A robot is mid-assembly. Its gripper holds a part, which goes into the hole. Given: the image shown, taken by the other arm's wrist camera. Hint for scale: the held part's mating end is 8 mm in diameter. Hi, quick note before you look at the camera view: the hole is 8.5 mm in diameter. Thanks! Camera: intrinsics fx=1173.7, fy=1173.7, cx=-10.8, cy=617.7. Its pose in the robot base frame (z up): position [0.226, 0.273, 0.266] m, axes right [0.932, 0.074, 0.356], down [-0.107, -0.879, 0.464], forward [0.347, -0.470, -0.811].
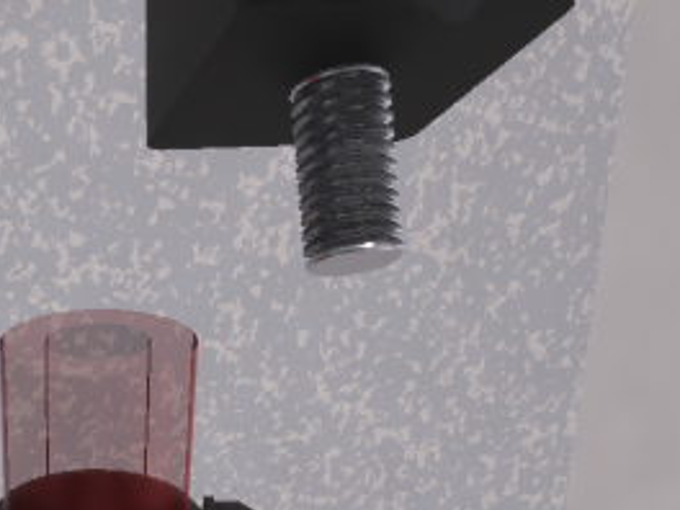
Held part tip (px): [353, 263]
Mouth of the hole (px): [97, 340]
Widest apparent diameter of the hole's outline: 106 px
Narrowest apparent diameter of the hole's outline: 36 px
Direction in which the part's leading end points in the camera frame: [0.09, 1.00, 0.01]
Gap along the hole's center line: 4.3 mm
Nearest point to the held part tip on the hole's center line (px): [98, 287]
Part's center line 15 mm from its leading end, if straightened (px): [379, 60]
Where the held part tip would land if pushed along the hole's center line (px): [347, 315]
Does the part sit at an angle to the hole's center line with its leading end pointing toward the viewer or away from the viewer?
Toward
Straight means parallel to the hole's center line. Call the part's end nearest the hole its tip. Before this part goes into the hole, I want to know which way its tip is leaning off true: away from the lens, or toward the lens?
Toward the lens
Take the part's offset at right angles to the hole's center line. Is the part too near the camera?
No
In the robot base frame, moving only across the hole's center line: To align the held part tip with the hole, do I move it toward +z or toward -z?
-z
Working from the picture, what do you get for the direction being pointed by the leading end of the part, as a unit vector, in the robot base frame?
[-0.02, -0.88, 0.48]
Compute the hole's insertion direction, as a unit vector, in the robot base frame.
[0.13, -0.99, -0.03]
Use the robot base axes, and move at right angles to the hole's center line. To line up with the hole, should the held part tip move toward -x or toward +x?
-x
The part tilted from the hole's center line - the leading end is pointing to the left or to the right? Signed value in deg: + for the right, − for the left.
9
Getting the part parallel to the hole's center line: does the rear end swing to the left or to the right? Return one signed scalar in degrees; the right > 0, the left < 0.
9
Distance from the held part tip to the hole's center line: 21.3 mm
